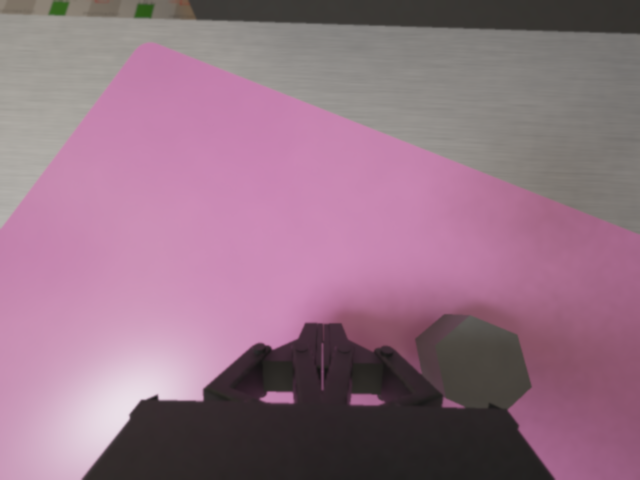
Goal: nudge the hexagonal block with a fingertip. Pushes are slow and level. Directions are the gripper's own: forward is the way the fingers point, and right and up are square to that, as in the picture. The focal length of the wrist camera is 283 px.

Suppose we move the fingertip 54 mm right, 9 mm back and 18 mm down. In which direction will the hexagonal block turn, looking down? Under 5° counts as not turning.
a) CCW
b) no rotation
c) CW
a

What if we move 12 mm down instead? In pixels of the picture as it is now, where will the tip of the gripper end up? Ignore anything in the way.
(322, 359)

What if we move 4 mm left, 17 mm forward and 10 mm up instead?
(315, 296)

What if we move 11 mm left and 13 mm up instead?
(297, 308)

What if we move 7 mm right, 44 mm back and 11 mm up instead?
(348, 391)

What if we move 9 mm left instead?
(302, 335)
